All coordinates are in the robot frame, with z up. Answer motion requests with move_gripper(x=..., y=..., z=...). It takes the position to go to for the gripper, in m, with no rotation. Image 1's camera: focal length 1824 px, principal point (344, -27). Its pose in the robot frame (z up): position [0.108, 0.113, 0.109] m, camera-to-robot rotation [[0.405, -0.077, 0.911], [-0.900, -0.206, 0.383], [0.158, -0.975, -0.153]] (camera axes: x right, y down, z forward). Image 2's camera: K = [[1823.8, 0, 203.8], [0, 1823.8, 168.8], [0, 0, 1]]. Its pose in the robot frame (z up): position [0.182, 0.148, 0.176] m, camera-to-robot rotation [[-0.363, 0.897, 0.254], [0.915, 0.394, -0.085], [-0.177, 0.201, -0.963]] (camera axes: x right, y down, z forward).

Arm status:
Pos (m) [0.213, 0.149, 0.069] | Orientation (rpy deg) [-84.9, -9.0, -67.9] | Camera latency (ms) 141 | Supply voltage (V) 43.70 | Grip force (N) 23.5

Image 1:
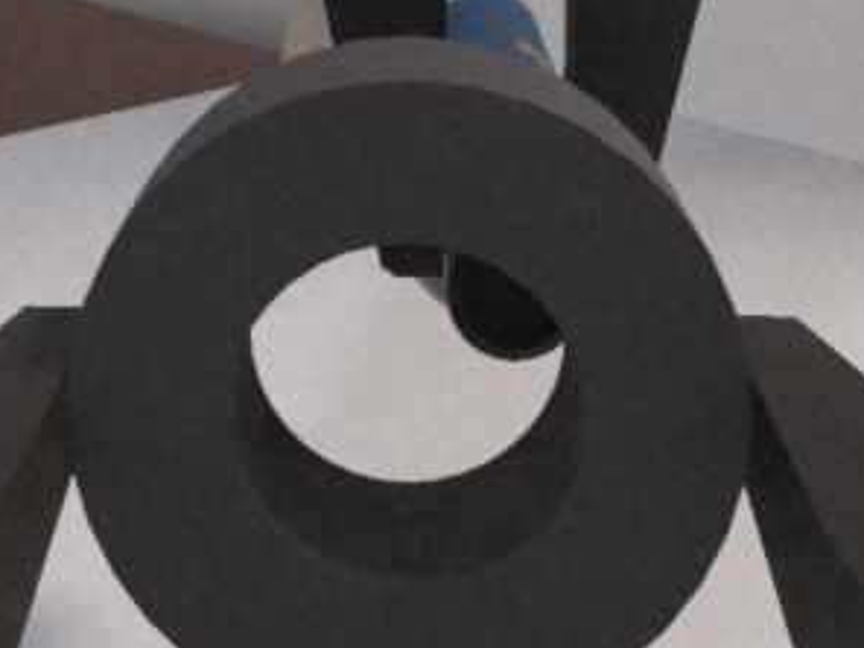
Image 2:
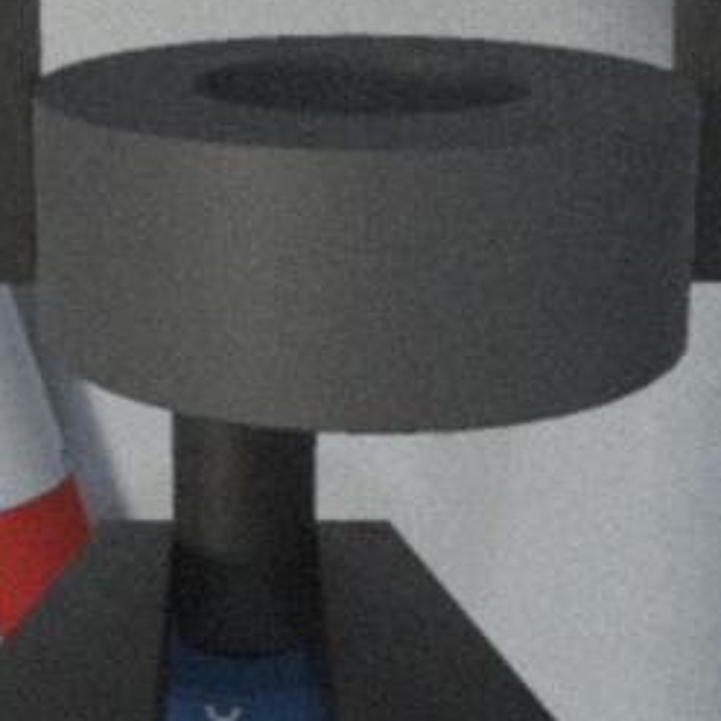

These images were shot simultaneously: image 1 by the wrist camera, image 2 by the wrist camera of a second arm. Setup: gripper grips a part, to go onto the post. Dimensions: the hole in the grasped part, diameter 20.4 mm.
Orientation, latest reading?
[-84.9, -9.0, -67.9]
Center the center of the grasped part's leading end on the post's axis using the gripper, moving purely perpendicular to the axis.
move_gripper(x=0.216, y=0.143, z=0.072)
